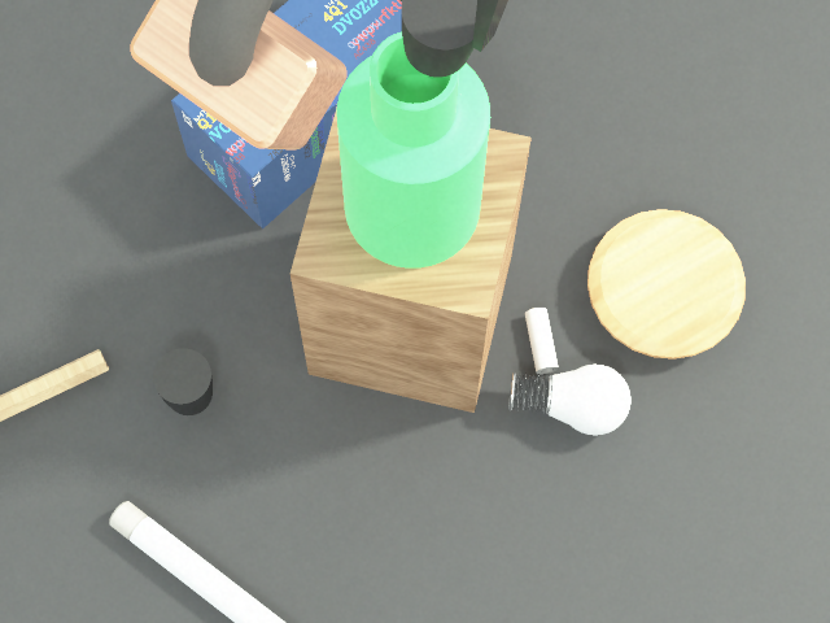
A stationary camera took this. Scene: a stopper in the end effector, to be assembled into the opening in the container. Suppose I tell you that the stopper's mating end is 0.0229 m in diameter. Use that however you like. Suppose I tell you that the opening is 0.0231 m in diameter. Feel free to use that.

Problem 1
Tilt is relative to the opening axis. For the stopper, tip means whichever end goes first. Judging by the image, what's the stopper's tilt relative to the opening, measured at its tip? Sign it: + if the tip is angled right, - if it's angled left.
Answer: -3°

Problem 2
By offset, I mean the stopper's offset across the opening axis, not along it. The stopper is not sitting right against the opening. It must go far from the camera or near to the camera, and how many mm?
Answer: Far from the camera, by 1.6 mm.

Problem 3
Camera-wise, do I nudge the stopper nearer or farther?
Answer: farther

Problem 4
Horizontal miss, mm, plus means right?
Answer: 6.8 mm

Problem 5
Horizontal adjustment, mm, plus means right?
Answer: -6.8 mm

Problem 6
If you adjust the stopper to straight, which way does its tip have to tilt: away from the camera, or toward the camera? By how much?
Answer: Toward the camera, 5 degrees
